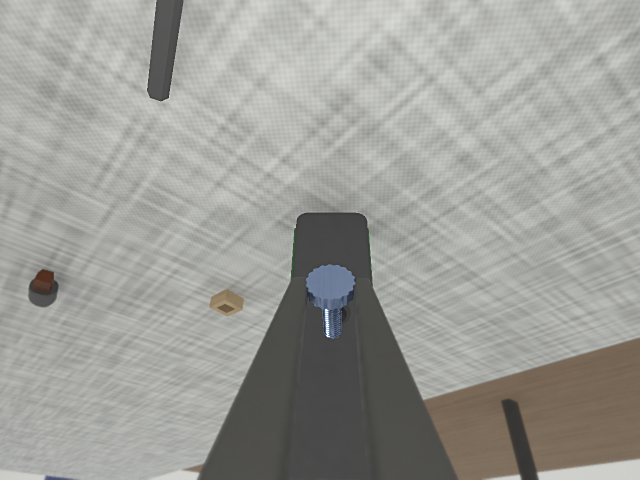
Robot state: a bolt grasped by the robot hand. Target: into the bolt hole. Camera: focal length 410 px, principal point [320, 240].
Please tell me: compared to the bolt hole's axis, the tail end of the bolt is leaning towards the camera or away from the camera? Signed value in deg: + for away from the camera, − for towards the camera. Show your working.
Tip at [332, 331]
20 mm back along its center line: [330, 288]
If it were straight, that would be at [333, 300]
The difference has a component of 12.0 px away from the camera
At about 2.98 px/mm, that's 12.0 / 2.98 = 4.0 mm
Its tail end leans asin(4.0 / 20) = 12° that way, so its tip points towards the camera
Final answer: 12

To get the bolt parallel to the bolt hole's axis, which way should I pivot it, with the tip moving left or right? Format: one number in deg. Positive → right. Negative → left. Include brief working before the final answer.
Tip at [332, 331]
20 mm back along its center line: [330, 288]
If it were straight, that would be at [333, 300]
The difference has a component of 3.2 px left
At about 3.46 px/mm, that's 3.2 / 3.46 = 0.9 mm
Its tail end leans asin(0.9 / 20) = 3° that way, so its tip points right
Final answer: -3

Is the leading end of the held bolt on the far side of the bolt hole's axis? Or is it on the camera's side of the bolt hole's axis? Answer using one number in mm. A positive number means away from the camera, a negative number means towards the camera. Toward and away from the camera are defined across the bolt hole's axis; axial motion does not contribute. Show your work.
Tip at [332, 331], bolt hole at [336, 312]
Gap along the axis ≈ 7.2 mm
Pushed straight in, it lands at [332, 341]
Its miss has a component of 29.1 px towards the camera
Scale that way ≈ 2.63 px/mm
Offset = 29.1 / 2.63 = 11.1 mm
Final answer: -11.1

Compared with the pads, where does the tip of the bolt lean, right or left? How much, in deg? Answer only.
2° right
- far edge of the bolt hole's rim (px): [336, 303]
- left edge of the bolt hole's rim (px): [325, 312]
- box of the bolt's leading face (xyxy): [323, 324, 341, 338]
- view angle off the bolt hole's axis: 29°
